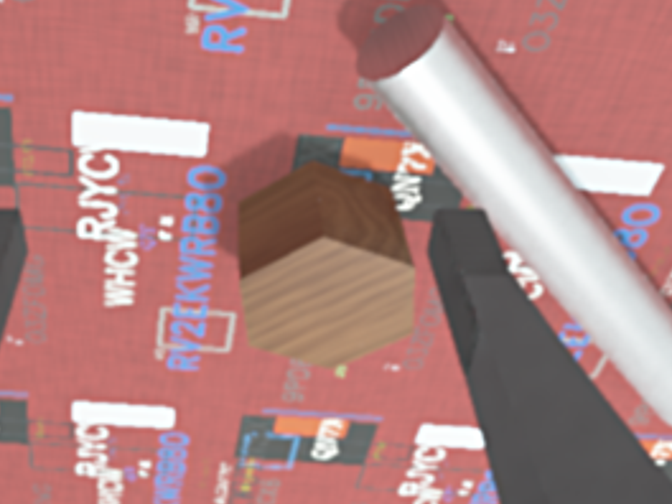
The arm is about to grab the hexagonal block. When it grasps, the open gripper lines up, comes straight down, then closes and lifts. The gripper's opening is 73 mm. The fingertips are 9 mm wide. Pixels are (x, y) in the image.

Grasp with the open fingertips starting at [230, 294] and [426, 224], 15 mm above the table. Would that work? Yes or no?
Yes
